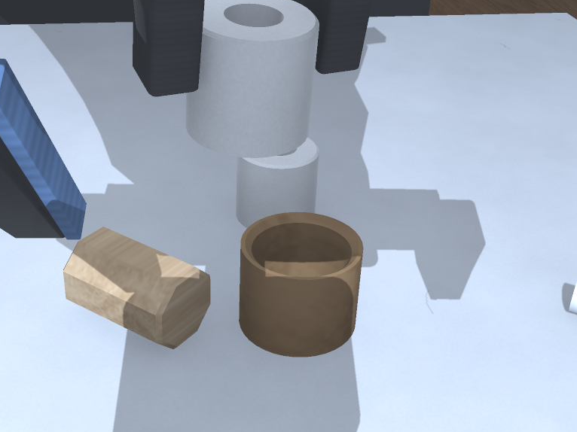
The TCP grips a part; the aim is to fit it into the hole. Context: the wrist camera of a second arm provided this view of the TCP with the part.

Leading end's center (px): (247, 126)
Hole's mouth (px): (302, 243)
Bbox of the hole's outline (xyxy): [252, 217, 352, 272]
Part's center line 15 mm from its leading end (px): (251, 67)
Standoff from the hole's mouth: 50.4 mm
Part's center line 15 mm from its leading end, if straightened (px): (249, 65)
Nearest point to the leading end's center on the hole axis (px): (312, 82)
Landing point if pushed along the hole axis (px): (243, 299)
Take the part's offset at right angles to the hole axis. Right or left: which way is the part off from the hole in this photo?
It's off to the left.
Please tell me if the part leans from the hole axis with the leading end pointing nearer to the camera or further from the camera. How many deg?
3° further
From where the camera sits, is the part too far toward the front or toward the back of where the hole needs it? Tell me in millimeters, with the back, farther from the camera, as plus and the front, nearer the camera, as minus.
-27.7 mm
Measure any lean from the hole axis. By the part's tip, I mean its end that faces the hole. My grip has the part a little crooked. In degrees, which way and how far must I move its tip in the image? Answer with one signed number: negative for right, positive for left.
-2°
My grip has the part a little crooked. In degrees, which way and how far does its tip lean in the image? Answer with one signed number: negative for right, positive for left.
2°
